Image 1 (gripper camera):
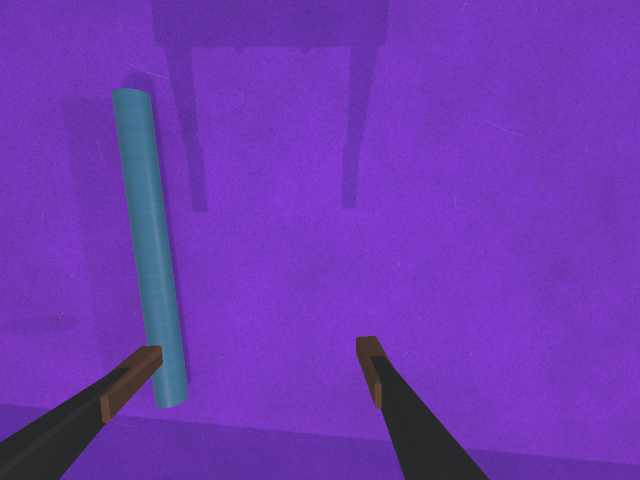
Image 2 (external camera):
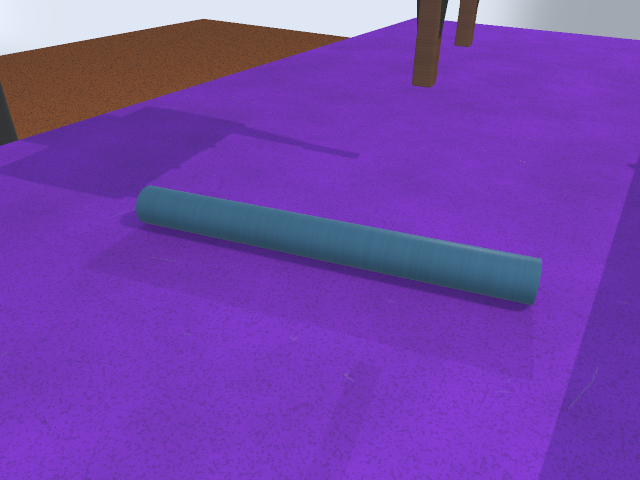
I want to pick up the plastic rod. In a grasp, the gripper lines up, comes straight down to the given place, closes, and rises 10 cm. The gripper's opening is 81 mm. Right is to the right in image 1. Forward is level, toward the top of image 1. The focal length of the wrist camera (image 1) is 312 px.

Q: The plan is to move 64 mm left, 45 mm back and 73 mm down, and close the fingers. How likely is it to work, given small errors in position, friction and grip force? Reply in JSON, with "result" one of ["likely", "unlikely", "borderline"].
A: {"result": "likely"}
